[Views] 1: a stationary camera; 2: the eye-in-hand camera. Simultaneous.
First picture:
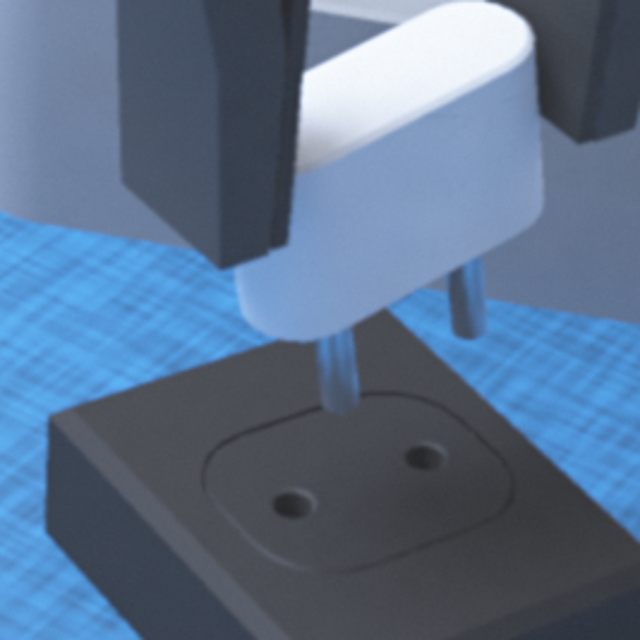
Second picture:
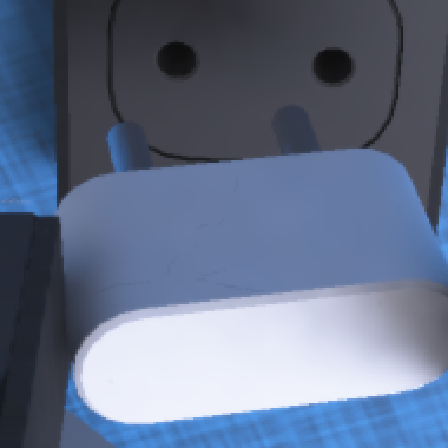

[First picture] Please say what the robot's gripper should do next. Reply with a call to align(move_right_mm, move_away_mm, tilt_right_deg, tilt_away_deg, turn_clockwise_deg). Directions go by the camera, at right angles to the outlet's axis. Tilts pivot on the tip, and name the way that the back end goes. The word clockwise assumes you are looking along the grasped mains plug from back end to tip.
align(-4.0, -3.4, 9, 5, 3)
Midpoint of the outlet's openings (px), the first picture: (359, 479)
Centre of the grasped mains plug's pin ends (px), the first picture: (406, 367)
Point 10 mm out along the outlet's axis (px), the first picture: (366, 412)
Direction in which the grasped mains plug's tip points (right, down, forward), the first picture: [0.03, 0.74, 0.68]
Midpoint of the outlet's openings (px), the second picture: (254, 64)
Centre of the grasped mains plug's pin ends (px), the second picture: (208, 126)
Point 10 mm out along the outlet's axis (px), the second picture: (254, 106)
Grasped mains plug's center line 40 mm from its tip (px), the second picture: (273, 348)
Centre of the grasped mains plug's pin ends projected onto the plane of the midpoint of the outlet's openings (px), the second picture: (210, 63)
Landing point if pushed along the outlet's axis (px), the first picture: (395, 465)
